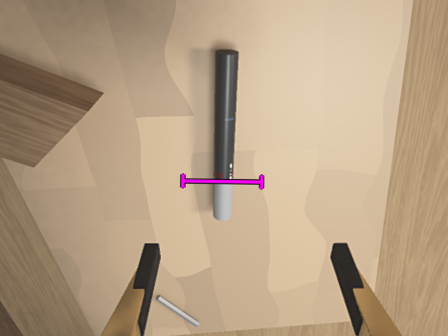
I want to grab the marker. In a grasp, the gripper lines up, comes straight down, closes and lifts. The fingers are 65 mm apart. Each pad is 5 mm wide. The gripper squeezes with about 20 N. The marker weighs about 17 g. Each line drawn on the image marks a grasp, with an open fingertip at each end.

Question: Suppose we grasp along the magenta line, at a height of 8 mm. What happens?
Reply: It's held firmly, and lifts cleanly.
